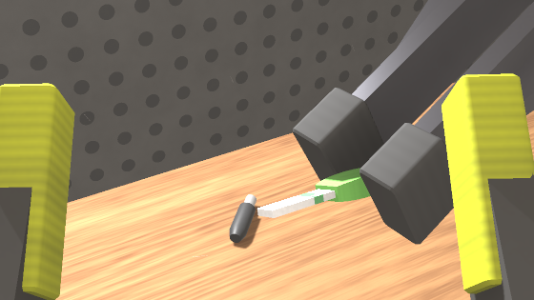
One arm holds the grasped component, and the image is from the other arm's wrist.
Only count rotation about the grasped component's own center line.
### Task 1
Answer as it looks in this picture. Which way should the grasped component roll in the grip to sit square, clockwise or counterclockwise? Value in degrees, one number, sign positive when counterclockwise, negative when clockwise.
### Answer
-23
